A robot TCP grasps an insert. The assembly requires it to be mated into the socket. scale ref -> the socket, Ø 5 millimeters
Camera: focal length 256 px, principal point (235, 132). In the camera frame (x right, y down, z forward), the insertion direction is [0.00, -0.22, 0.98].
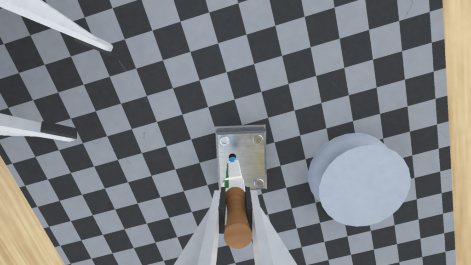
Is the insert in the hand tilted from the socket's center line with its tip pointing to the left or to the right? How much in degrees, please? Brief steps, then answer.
Tip at (232, 160)
50 mm back along its center line: (235, 199)
If it were straight, that would be at (231, 200)
The difference has a component of 4.1 px to the right
At about 2.5 px/mm, that's 4.1 / 2.5 = 1.6 mm
Its back end leans asin(1.6 / 50) = 2° that way, so its tip points to the left
Final answer: left, 2 degrees
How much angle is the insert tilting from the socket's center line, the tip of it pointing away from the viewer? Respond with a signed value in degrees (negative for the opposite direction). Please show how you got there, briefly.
Tip at (232, 160)
50 mm back along its center line: (235, 199)
If it were straight, that would be at (231, 200)
The difference has a component of 1.3 px toward the viewer
At about 2.3 px/mm, that's 1.3 / 2.3 = 0.6 mm
Its back end leans asin(0.6 / 50) = 1° that way, so its tip points away from the viewer
Final answer: 1
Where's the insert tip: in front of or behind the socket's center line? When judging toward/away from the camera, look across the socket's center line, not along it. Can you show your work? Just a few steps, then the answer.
Tip at (232, 160), socket at (232, 157)
Gap along the axis ≈ 17.5 mm
Pushed straight in, it lands at (232, 151)
Its miss has a component of 5.2 px toward the viewer
Scale that way ≈ 1.45 px/mm
Offset = 5.2 / 1.45 = 3.6 mm
Final answer: in front
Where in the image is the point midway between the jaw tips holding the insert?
(235, 197)
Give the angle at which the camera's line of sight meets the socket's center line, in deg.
18 degrees
